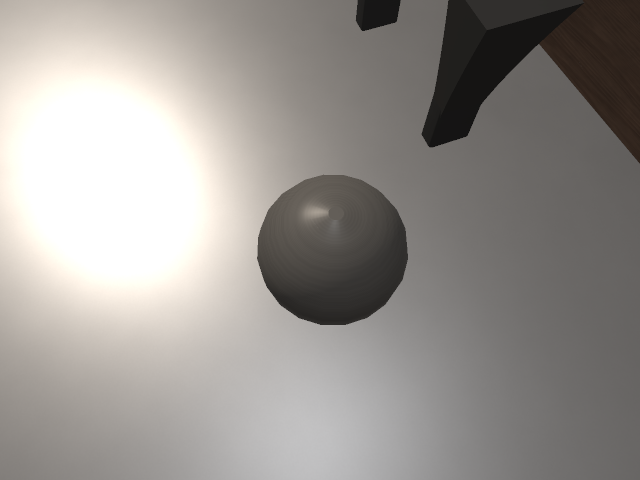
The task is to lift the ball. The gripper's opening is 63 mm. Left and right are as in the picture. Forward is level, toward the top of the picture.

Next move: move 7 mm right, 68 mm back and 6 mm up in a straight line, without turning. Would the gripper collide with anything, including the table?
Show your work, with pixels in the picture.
Path of the gripper's tip: [408, 74] to [442, 199]
Height above the table: 62 mm to 68 mm
Nothing is in the way.
Answer: No.
